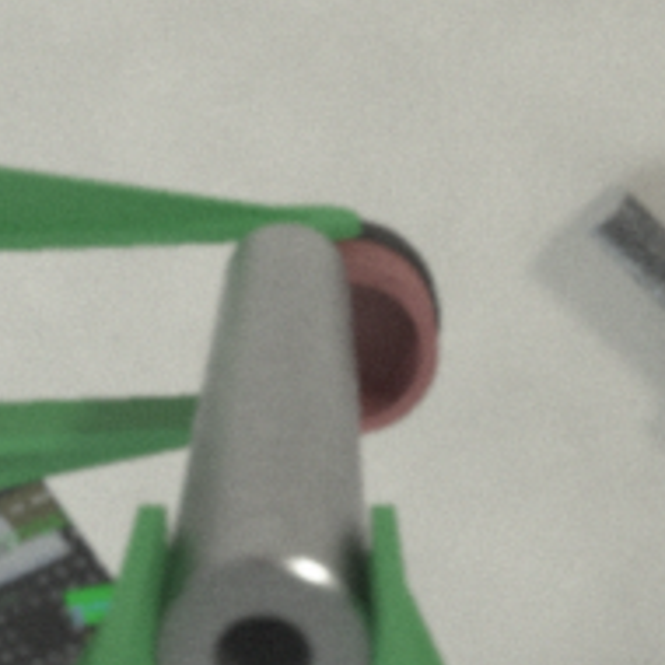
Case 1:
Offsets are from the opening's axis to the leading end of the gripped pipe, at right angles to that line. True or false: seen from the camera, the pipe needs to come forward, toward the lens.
False
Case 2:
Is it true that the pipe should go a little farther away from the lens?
Yes
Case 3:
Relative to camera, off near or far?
Near
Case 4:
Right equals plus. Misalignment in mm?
-10 mm
